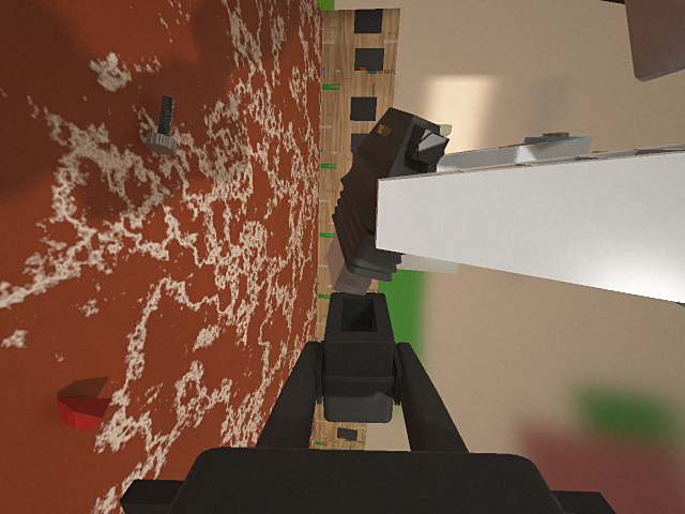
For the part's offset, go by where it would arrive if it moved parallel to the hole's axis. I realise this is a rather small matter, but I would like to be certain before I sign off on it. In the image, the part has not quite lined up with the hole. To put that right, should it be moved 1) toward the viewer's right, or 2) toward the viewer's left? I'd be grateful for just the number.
1
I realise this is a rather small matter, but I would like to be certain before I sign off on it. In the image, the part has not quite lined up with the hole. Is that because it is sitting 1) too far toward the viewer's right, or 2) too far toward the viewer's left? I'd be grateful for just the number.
2
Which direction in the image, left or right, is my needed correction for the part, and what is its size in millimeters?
Right, 6.5 mm
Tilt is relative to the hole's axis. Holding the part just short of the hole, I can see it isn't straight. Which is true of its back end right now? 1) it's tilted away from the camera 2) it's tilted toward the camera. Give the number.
2
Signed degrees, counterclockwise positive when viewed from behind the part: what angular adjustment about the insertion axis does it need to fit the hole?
-12.6
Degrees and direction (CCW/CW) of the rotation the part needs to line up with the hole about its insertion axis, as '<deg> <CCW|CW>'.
12.6 CW
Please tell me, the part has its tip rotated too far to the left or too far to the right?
Too far to the left.
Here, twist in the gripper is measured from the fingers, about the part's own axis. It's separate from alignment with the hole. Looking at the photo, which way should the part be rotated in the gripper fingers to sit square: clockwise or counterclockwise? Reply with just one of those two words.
clockwise
